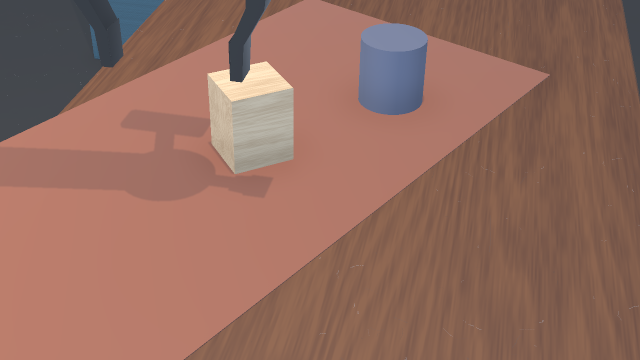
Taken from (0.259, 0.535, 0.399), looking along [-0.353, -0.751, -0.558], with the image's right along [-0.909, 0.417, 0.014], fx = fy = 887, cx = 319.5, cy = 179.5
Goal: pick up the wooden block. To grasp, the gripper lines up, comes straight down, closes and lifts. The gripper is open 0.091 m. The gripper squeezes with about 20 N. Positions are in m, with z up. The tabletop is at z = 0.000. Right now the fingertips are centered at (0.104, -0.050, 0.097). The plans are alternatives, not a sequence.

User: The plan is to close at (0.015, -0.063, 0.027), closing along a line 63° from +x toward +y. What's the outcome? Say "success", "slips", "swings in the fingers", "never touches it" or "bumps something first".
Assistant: slips

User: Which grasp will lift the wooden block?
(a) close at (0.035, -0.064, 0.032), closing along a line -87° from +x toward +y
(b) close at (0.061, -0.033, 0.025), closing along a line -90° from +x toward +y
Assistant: (a)

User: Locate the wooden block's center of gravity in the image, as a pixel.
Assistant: (250, 117)

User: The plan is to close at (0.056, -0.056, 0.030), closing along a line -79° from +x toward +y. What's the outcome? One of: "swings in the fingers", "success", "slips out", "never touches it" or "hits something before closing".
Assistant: success

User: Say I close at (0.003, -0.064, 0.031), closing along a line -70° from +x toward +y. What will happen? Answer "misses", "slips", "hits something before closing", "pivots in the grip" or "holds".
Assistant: slips

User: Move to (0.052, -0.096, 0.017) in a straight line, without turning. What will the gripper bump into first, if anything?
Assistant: The wooden block

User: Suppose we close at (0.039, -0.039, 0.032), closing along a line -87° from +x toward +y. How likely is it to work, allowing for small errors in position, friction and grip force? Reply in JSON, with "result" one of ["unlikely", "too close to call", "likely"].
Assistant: {"result": "unlikely"}

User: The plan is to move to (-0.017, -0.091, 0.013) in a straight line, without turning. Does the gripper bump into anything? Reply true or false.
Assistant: true

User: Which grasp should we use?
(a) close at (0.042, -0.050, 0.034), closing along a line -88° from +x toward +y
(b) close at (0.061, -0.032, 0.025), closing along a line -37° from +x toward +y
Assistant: (a)

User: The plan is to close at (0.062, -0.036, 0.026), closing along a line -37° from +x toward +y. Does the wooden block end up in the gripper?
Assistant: No.
